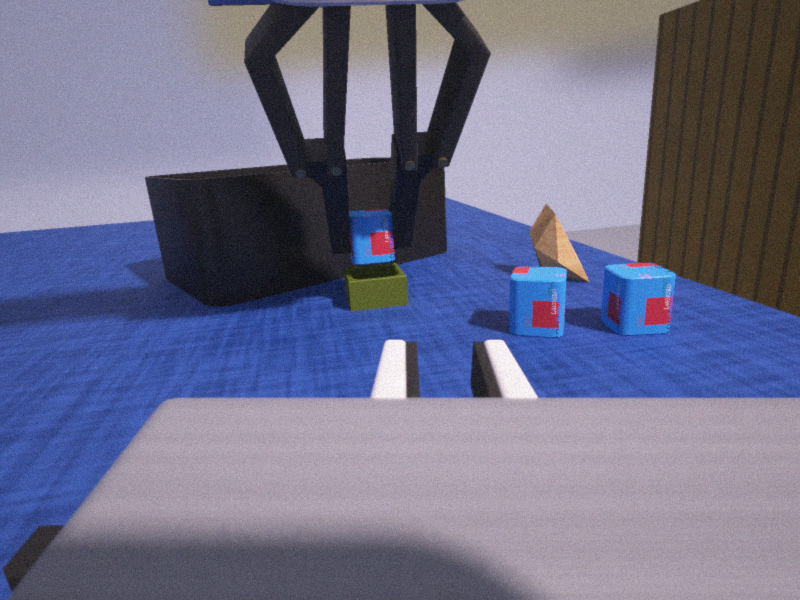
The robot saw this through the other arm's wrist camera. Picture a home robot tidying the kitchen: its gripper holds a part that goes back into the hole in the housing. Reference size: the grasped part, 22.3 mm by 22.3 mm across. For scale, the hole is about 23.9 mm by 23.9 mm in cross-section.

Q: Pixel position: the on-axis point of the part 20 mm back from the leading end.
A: [369, 221]

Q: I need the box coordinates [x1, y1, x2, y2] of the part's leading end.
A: [351, 253, 394, 265]

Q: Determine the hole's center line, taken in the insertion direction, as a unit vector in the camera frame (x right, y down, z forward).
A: [0.06, 0.95, 0.31]

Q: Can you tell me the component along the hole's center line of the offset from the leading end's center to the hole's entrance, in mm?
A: 6.5 mm

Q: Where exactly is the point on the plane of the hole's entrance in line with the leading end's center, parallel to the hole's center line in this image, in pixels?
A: [373, 270]

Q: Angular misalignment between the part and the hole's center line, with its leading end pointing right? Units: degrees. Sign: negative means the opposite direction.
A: 0

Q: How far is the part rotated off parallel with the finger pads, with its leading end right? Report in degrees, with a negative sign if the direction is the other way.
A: 0

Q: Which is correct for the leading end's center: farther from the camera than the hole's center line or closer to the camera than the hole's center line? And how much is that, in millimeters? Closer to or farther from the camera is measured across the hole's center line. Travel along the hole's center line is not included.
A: Farther, 2.1 mm

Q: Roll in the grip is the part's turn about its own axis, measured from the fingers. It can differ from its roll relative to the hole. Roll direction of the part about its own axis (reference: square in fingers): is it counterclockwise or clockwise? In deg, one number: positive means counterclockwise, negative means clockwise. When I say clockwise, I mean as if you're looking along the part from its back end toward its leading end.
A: 0

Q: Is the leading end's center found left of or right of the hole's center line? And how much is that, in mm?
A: Left, 0.3 mm

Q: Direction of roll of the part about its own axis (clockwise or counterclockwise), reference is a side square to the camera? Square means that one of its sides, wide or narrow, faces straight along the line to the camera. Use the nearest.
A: Counterclockwise
